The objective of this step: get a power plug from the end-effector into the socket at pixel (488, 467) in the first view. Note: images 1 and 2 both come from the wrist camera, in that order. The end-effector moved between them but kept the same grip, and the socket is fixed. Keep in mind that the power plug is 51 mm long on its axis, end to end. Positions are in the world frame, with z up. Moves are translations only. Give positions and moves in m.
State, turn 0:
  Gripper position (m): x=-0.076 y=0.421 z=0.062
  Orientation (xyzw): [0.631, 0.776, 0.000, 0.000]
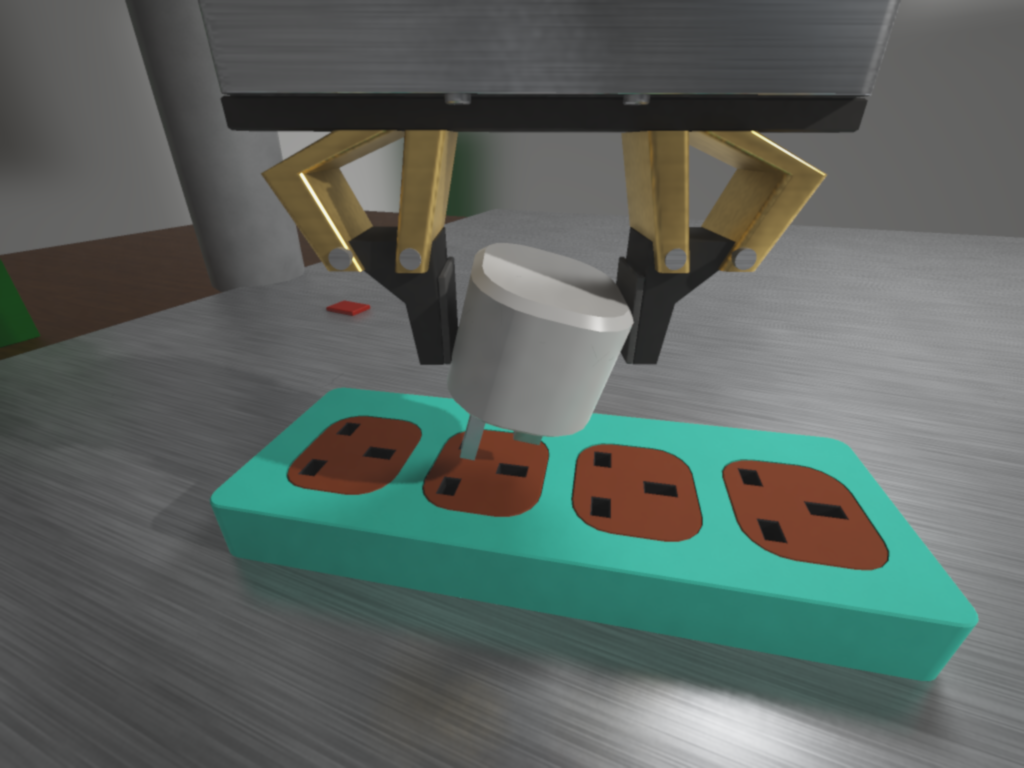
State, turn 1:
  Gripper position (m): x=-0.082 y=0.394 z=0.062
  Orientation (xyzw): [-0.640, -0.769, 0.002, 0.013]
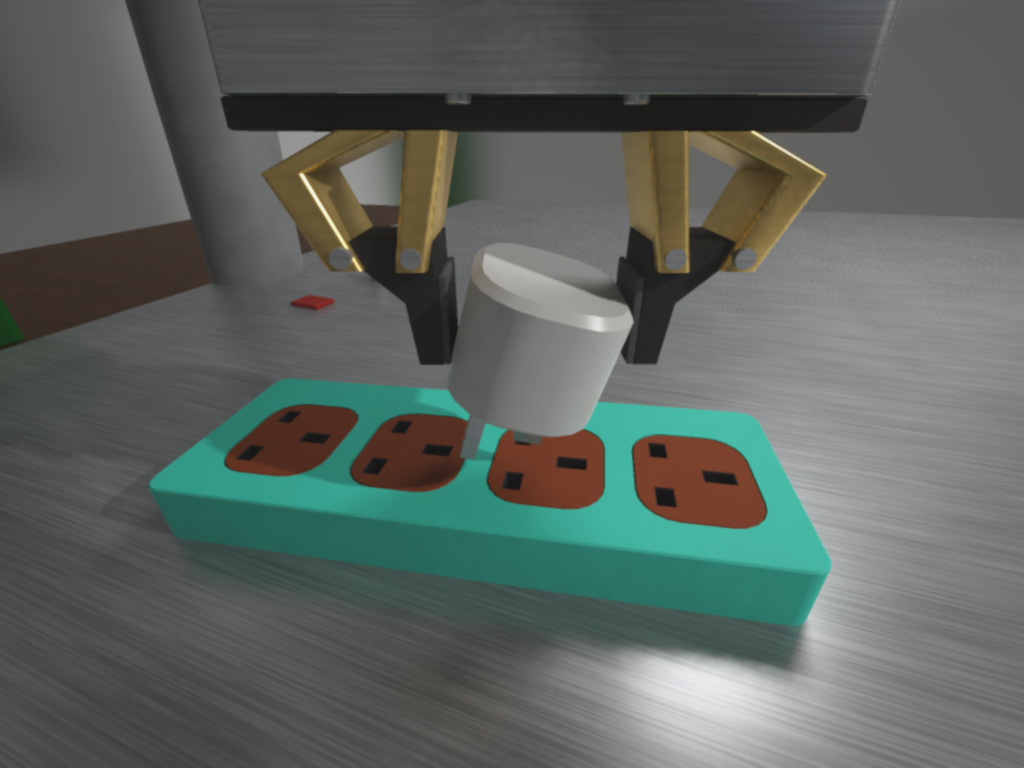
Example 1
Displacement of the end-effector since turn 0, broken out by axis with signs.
x=-0.006 y=-0.027 z=0.000

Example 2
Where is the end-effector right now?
x=-0.082 y=0.394 z=0.062

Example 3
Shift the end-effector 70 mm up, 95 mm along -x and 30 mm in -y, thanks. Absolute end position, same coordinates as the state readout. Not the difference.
x=-0.177 y=0.364 z=0.132
